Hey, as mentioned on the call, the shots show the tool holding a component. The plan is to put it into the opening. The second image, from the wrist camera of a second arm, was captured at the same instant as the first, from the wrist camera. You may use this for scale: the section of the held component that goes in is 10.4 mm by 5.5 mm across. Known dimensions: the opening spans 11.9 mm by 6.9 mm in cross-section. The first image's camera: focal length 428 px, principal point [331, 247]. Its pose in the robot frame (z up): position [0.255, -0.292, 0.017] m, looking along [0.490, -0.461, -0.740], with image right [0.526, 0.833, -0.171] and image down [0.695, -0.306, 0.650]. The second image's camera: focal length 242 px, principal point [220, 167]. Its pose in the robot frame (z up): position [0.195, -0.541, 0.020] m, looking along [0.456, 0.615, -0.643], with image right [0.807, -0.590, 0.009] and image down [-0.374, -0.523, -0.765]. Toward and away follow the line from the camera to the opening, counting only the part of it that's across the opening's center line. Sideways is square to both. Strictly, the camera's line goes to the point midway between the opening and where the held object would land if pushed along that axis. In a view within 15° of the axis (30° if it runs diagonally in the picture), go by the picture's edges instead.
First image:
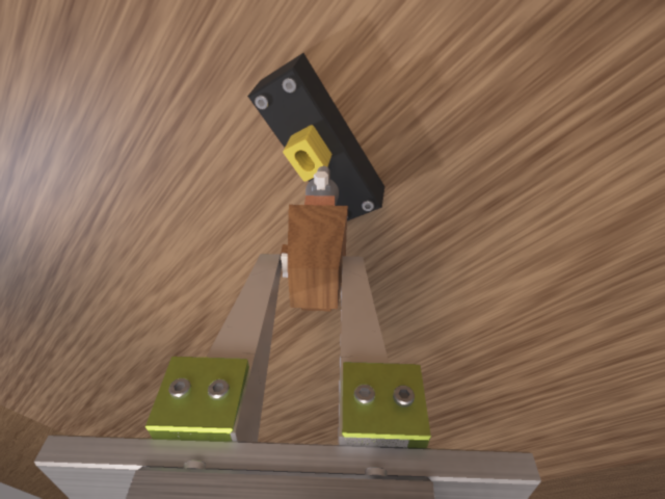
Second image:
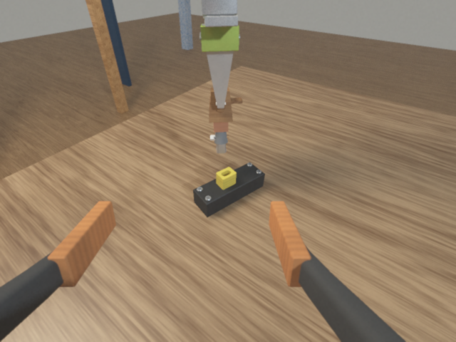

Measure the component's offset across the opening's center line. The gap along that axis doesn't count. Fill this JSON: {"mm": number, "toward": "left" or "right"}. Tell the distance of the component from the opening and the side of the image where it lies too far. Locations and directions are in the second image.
{"mm": 6, "toward": "left"}
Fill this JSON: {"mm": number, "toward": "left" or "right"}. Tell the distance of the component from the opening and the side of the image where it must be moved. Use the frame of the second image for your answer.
{"mm": 6, "toward": "right"}
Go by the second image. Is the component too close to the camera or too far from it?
Too far
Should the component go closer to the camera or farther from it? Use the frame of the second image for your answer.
Closer
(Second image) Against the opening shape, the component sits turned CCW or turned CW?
CW
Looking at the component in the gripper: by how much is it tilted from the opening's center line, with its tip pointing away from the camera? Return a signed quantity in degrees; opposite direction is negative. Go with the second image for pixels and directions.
-7.8
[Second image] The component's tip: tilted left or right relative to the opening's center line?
right
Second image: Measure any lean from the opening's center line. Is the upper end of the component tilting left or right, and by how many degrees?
Left, 1.9 degrees
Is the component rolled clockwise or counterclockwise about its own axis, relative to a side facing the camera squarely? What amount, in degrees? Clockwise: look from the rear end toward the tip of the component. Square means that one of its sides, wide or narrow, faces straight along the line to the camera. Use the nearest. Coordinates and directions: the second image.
Hard to tell from this view: somewhere between 6.0° clockwise and 31.0° counterclockwise. I'd look again from closer, or from another side.
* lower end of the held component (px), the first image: [323, 176]
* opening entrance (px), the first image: [304, 161]
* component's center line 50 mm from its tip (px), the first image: [316, 252]
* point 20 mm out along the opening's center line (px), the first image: [294, 184]
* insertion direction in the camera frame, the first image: [0.17, -0.65, 0.74]
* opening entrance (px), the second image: [226, 173]
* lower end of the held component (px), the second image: [221, 152]
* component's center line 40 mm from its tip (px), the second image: [220, 117]
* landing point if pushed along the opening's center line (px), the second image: [221, 165]
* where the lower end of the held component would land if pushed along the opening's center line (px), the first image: [331, 154]
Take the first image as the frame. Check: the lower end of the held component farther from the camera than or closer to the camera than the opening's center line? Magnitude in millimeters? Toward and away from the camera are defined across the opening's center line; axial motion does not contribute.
closer, 9 mm
